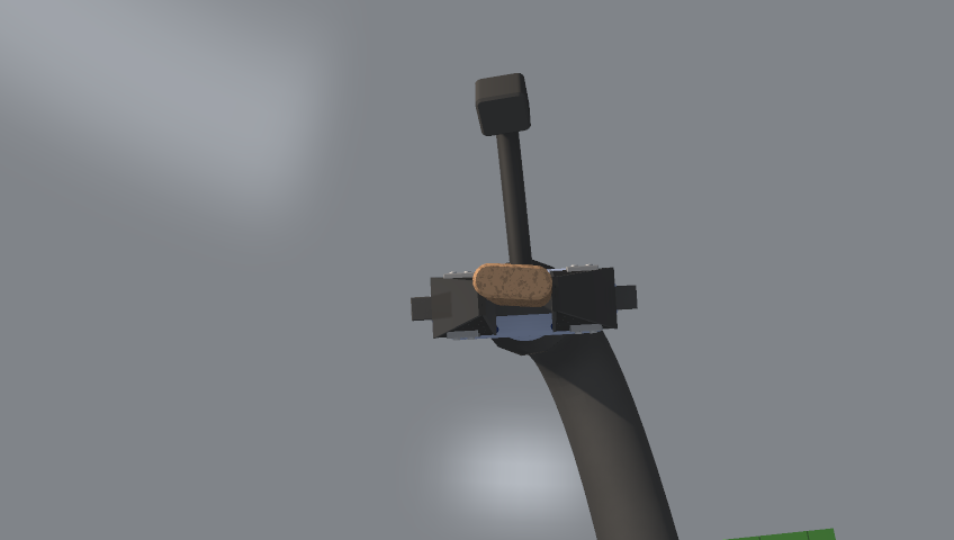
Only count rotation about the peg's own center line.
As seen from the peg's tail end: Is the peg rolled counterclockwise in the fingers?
yes
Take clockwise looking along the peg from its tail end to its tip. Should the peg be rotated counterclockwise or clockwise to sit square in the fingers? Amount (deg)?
clockwise, 6.3°
